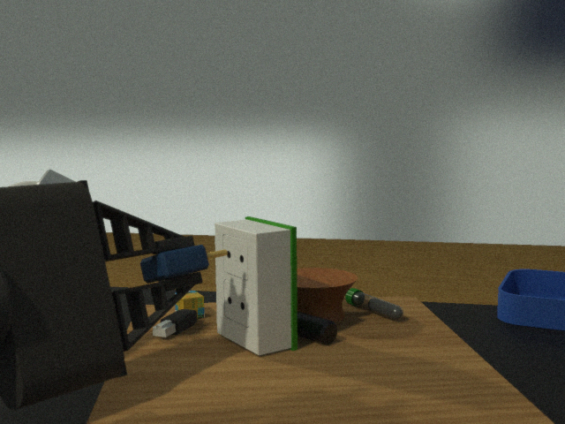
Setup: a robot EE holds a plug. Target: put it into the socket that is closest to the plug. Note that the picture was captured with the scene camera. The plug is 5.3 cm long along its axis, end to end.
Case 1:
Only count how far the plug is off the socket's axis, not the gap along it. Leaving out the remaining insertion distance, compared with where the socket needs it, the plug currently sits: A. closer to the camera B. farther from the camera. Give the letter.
A
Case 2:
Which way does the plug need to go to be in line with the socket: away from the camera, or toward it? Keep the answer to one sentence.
It needs to go away from the camera.
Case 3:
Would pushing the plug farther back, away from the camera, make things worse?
No
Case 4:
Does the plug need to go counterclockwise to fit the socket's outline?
No
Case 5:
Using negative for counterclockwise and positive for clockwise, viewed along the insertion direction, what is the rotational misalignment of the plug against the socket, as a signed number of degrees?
-17.5°
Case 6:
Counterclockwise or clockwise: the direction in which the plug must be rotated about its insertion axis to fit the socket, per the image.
clockwise
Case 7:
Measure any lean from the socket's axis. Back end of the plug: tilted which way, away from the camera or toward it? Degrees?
Toward the camera, 5.8°
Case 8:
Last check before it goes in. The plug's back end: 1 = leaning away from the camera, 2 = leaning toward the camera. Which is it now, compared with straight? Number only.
2
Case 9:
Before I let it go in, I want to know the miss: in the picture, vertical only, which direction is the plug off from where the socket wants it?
Up
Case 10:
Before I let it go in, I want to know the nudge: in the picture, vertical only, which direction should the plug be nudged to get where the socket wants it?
Down
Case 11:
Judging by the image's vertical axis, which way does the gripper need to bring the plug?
Down
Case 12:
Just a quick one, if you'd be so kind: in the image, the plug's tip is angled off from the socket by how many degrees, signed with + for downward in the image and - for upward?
-4.0°
